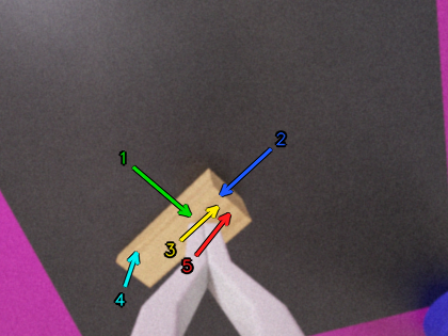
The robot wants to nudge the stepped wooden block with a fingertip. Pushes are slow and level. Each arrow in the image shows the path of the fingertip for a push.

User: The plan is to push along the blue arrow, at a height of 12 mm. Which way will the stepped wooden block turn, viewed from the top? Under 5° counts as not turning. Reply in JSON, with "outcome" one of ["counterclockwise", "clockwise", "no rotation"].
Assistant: {"outcome": "no rotation"}
